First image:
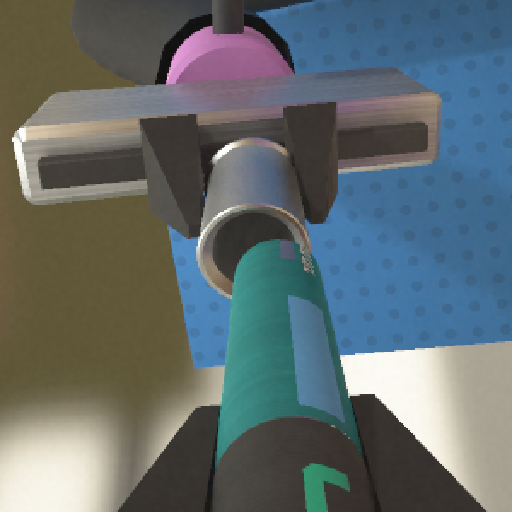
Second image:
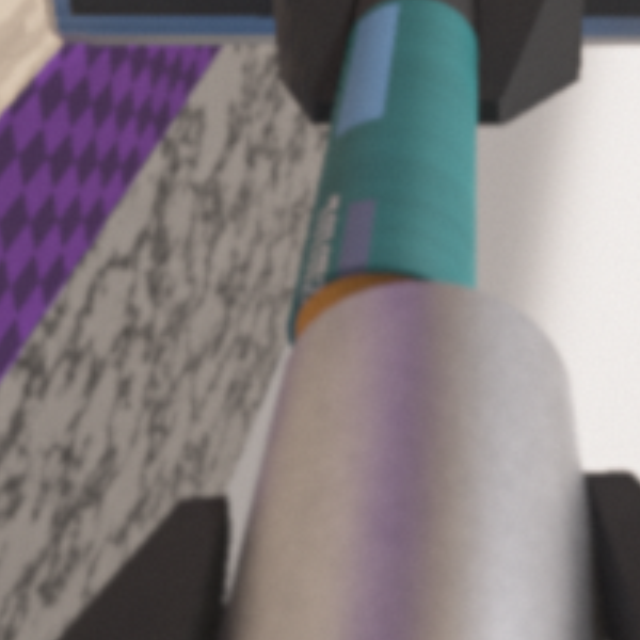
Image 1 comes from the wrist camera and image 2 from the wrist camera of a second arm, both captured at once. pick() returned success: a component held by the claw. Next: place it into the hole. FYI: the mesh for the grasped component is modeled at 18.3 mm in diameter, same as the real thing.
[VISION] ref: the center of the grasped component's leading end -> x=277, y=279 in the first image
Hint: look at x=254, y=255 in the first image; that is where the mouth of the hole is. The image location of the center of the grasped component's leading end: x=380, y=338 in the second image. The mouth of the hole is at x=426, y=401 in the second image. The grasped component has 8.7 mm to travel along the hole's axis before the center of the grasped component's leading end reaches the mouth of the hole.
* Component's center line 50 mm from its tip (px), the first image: x=290, y=480
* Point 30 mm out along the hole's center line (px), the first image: x=255, y=351
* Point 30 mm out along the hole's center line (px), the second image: x=437, y=205
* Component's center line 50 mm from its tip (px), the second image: x=412, y=54
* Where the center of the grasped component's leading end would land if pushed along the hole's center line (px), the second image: x=371, y=407
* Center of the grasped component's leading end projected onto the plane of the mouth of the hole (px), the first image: x=275, y=256

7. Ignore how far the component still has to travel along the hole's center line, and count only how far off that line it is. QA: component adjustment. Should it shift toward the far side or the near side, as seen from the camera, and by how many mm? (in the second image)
Near side, 1 mm

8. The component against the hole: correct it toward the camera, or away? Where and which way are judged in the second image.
toward the camera

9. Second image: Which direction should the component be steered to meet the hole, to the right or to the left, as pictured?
It should be steered to the right.

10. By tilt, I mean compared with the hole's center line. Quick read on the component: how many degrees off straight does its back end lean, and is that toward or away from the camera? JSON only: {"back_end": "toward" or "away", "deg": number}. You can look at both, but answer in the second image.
{"back_end": "toward", "deg": 7.5}

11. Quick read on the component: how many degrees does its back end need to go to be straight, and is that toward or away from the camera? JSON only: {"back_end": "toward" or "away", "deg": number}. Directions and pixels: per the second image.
{"back_end": "away", "deg": 7.5}

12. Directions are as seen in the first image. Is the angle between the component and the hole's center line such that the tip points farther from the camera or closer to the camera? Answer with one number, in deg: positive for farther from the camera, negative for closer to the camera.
7.5

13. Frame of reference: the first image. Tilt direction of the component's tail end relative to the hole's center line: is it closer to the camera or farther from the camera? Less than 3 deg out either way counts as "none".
Closer

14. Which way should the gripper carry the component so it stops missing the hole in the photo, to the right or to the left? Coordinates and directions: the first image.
It should carry it to the left.

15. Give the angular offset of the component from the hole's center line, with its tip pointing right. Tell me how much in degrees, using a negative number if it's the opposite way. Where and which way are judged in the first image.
0.7
